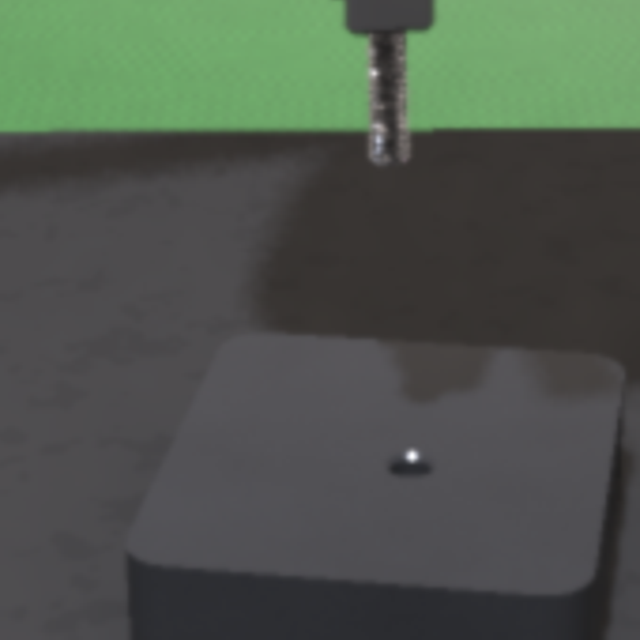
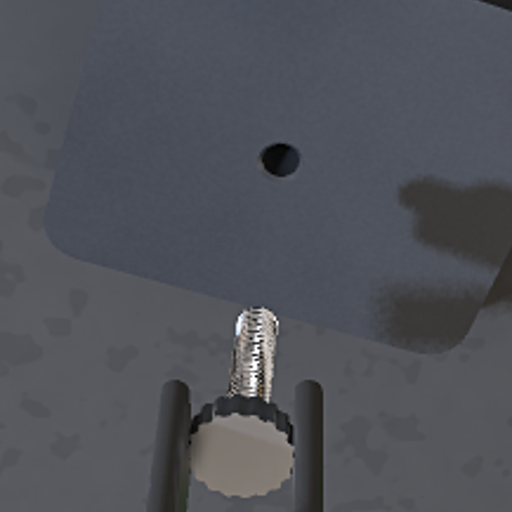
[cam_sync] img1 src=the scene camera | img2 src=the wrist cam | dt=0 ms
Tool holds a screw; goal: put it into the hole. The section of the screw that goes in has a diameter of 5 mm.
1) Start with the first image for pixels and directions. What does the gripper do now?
Tilt the screw's back end 3 deg away from the camera, pivoting on its tip. Move the screw 2.9 mm right and 2.5 mm away from the camera. Then slide it straight in.
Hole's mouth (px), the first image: [410, 464]
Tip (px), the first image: [389, 158]
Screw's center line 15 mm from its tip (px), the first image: [387, 45]
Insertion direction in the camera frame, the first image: [0.01, 0.90, 0.44]
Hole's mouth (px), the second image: [280, 162]
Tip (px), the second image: [257, 322]
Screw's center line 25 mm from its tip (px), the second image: [241, 452]
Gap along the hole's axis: 44.6 mm
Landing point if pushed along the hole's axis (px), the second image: [267, 143]
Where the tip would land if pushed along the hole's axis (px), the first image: [389, 473]

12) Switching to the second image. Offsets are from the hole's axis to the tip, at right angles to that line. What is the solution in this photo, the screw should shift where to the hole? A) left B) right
B

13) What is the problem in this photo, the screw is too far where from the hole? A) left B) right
A

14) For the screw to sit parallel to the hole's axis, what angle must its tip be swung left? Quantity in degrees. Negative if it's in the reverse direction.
2

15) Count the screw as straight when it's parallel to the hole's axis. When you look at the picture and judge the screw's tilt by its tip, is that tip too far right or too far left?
The tip is too far right.
